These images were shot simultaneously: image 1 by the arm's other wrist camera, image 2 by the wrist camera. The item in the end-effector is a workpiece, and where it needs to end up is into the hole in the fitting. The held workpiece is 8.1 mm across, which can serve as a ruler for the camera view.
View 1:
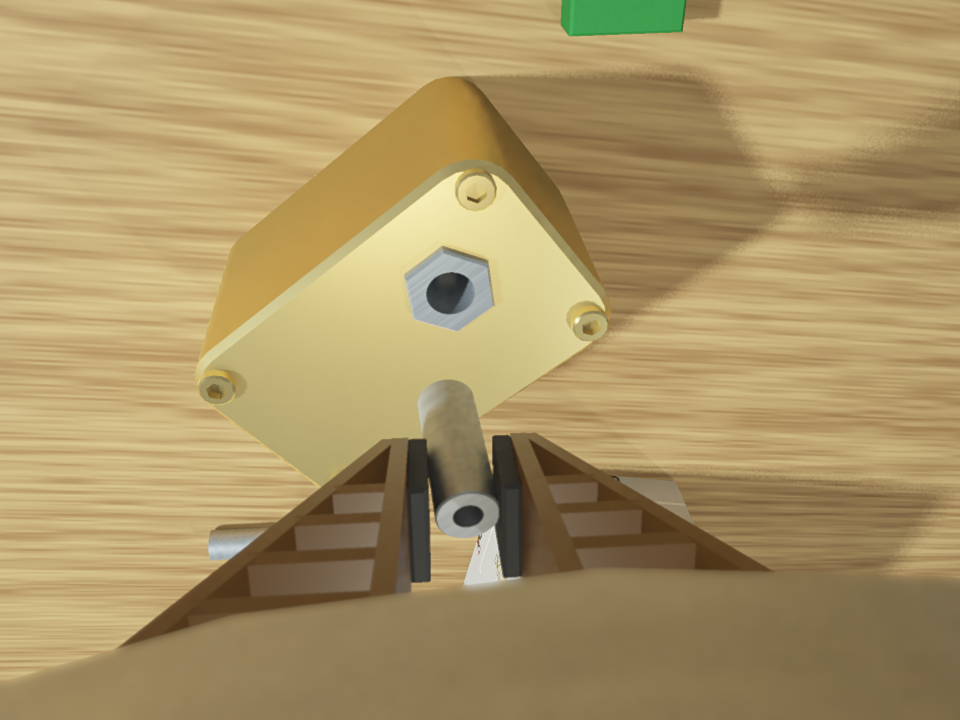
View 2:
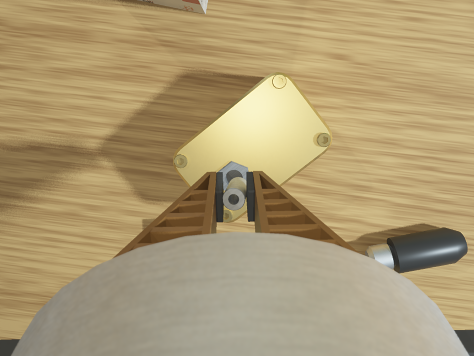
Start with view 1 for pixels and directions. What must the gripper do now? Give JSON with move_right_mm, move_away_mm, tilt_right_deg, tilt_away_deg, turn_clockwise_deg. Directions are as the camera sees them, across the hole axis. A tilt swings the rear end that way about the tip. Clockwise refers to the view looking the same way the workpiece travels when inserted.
{"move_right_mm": 3.0, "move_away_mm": -1.2, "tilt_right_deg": -2, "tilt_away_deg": -1, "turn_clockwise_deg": 0}
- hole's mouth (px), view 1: (450, 293)
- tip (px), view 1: (446, 402)
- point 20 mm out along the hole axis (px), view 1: (461, 362)
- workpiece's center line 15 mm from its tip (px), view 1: (460, 474)
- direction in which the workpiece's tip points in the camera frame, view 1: [-0.15, -0.58, 0.80]
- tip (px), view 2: (238, 187)
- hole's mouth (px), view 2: (234, 178)
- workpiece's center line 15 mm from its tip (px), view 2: (235, 194)
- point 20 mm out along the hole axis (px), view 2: (232, 187)
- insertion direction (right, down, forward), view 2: [0.03, -0.17, 0.98]
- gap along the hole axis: 27.2 mm
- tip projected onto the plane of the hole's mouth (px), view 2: (240, 175)
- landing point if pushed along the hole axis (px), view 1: (433, 302)
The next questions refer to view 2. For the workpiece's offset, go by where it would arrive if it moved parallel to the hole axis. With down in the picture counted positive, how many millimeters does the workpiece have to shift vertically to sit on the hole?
1.5 mm
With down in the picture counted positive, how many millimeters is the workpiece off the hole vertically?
-1.5 mm
